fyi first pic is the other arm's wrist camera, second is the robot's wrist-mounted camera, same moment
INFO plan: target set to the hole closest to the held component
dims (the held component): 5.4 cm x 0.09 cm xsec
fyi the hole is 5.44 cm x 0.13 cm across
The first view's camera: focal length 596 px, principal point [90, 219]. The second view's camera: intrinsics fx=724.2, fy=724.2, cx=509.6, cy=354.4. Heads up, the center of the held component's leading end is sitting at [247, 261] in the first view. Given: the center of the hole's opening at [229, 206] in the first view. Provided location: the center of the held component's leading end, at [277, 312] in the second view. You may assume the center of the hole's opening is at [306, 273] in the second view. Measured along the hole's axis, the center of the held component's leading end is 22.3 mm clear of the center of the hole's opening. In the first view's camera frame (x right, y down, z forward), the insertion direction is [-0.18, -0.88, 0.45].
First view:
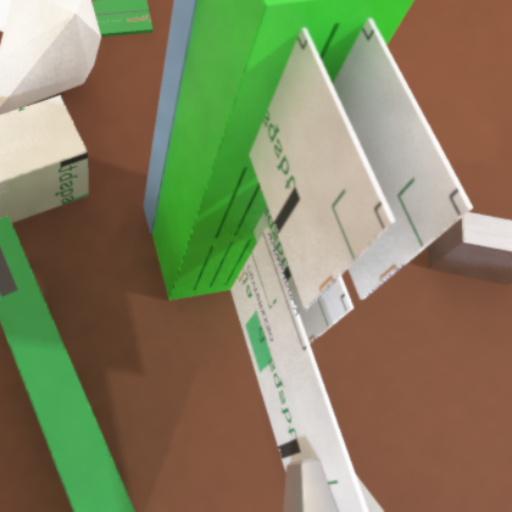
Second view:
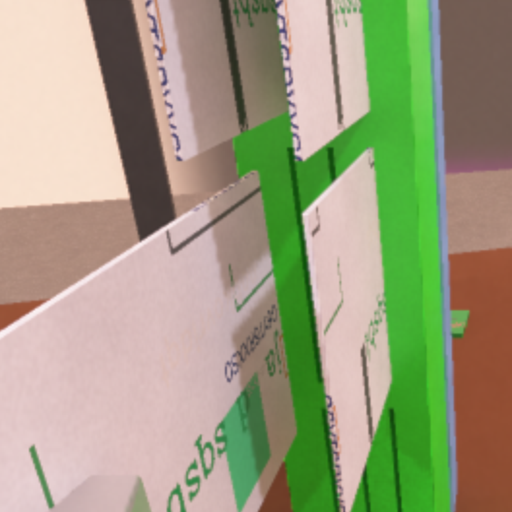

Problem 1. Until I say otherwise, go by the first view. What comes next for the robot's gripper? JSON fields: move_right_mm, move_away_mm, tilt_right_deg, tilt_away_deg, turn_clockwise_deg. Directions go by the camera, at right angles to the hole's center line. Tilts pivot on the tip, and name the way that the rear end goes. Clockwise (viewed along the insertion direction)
{"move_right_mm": 0.0, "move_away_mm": 0.1, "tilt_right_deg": 0, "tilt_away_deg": 0, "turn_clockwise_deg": 0}

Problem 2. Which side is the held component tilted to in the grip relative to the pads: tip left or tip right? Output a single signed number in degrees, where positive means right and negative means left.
0
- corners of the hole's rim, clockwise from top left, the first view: [243, 169], [247, 168], [217, 237], [214, 237]
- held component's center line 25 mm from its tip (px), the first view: [269, 330]
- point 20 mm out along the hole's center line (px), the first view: [245, 256]
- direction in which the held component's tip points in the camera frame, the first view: [-0.18, -0.88, 0.45]
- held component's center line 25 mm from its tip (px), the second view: [232, 371]
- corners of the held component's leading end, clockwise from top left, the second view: [254, 178], [259, 178], [296, 426], [292, 426]
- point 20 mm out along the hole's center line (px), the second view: [280, 307]
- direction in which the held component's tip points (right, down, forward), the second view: [0.00, -0.43, 0.90]
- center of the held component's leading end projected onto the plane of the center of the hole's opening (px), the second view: [306, 273]
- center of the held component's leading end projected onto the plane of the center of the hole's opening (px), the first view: [229, 206]

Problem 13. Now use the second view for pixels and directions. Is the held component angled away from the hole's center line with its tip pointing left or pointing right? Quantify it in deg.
0°

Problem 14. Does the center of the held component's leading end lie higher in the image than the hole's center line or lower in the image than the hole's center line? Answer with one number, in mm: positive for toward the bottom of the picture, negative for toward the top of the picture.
-0.1
